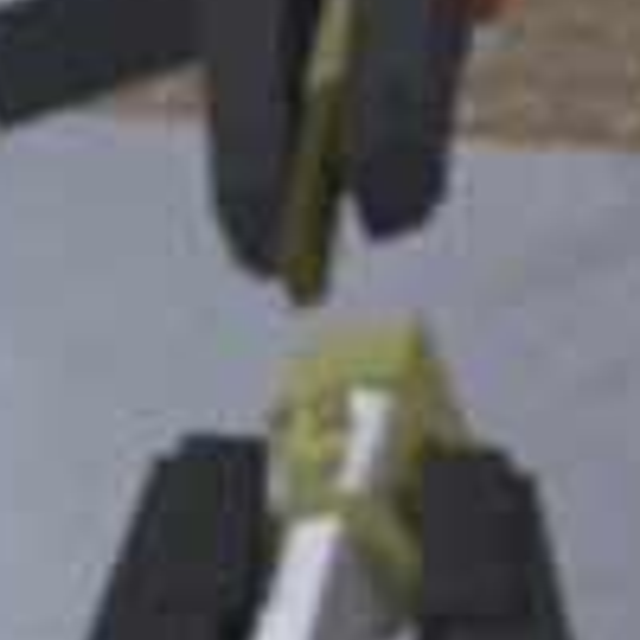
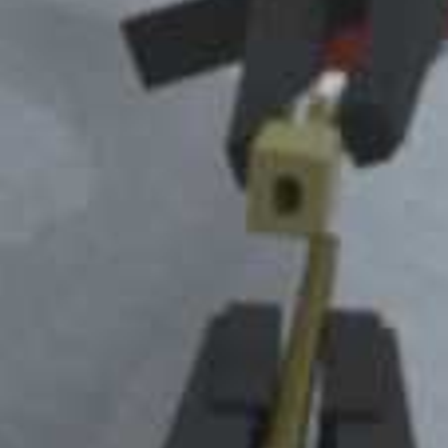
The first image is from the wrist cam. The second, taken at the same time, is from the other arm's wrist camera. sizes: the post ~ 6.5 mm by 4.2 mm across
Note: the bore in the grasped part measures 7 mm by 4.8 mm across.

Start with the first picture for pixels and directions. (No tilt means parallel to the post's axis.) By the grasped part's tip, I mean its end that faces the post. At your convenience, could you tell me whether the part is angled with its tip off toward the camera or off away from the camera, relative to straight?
Toward
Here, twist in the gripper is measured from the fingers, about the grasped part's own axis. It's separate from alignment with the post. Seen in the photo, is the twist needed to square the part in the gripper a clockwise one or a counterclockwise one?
It's a clockwise twist.
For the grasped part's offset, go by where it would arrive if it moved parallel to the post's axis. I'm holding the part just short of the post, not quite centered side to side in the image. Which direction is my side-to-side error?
Rightward.
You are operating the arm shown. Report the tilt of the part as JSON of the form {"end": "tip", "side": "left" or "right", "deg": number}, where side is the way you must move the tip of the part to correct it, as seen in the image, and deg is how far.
{"end": "tip", "side": "left", "deg": 5}
